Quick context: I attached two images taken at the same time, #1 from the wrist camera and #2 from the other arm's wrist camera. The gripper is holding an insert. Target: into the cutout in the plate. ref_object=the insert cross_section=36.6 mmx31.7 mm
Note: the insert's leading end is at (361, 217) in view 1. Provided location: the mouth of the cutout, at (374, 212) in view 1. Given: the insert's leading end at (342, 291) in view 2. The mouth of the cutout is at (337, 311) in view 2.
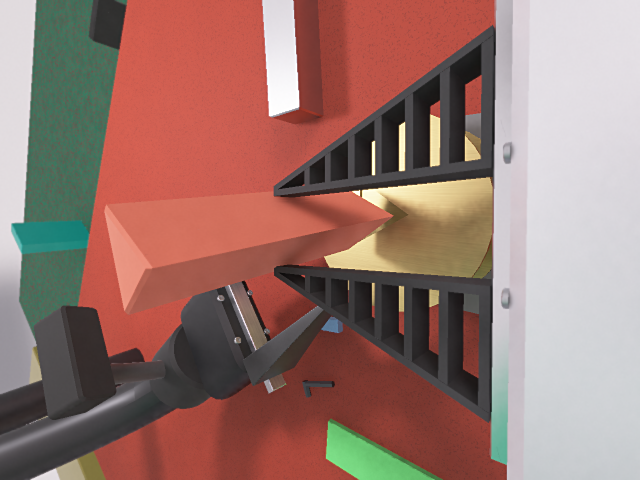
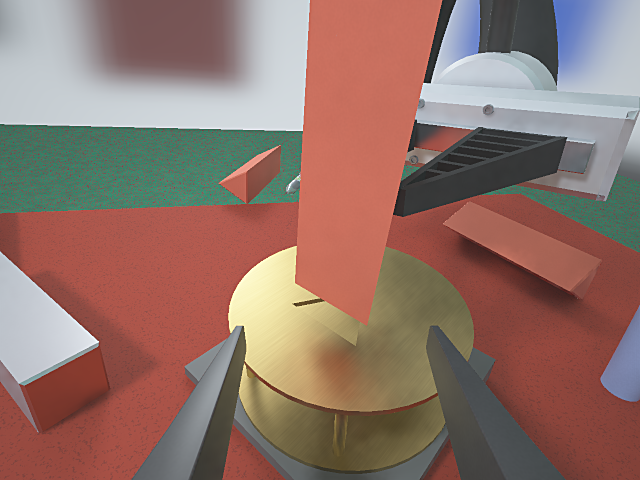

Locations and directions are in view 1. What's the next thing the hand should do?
Tilt the insert's rear end 5° toward the top of the picture and 2° nearer to the camera, pivoting on its tip. Twist it 6° clockwise, as seen from its rear end. Move the insert 2 mm toward the top of the picture. Then push it straight in.
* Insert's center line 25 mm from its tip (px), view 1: (331, 223)
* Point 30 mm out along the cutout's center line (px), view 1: (342, 213)
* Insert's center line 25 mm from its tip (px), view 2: (350, 245)
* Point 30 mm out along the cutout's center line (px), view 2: (341, 256)
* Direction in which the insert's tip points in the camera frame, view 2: [-0.08, 0.80, 0.60]
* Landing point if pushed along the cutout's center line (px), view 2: (341, 313)
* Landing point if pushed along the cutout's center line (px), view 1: (374, 216)
